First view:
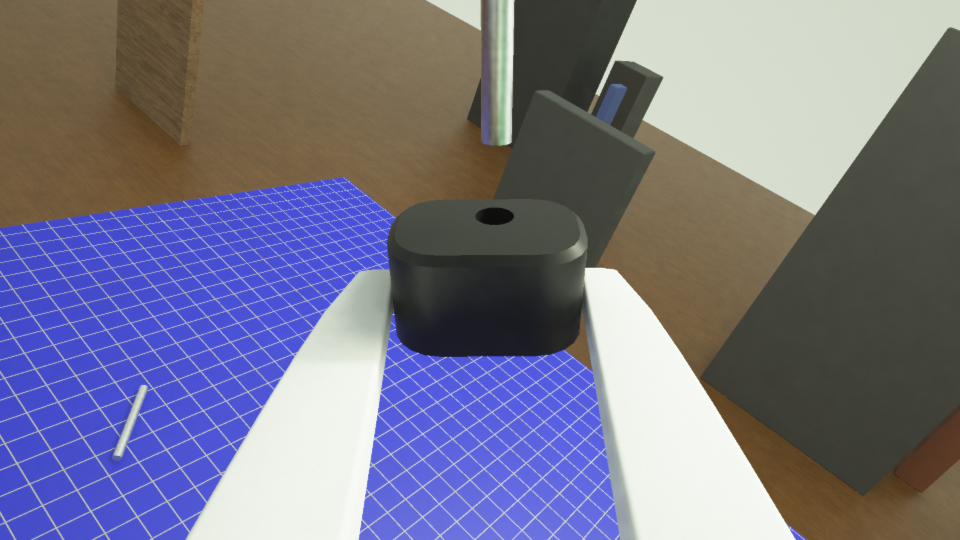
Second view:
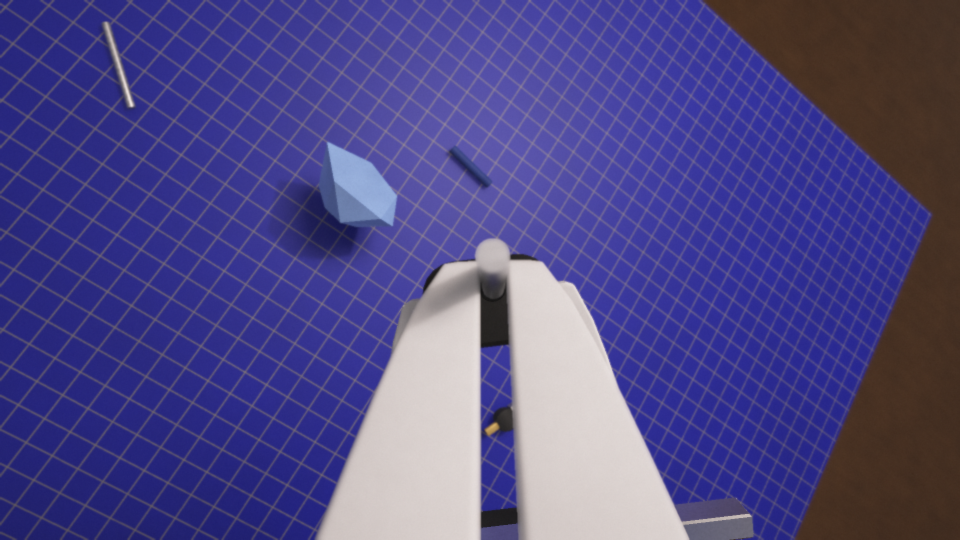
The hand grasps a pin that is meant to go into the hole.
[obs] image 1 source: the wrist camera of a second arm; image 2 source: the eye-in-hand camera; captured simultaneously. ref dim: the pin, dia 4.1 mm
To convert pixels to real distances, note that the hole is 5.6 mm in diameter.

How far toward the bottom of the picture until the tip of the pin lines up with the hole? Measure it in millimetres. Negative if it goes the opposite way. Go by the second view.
0.0
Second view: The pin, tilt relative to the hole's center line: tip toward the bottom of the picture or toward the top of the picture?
down
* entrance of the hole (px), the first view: [494, 216]
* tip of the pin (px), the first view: [496, 141]
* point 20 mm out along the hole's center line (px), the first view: [494, 75]
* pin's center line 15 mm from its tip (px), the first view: [497, 21]
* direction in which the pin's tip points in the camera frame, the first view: [0.00, 0.89, 0.46]
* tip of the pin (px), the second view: [493, 288]
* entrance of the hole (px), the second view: [492, 288]
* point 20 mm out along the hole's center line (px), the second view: [492, 287]
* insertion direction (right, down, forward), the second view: [0.01, 0.03, 1.00]
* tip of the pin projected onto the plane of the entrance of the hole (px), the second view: [493, 288]
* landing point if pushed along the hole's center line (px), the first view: [496, 216]
